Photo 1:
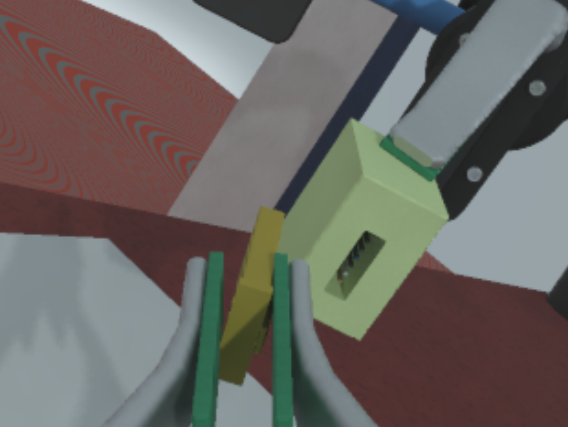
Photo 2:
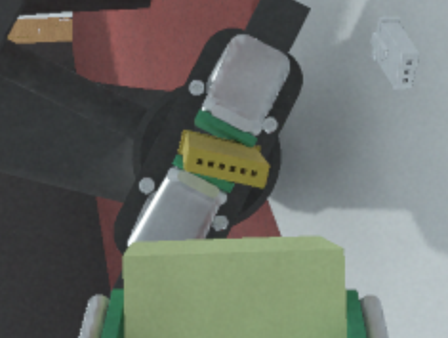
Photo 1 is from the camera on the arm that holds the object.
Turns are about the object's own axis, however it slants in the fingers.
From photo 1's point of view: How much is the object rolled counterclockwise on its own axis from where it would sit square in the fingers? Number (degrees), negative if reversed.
-14.6

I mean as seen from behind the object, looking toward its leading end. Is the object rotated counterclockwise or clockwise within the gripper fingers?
clockwise

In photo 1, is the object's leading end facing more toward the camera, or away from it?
away

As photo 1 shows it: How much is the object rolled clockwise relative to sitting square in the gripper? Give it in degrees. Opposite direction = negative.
14.6
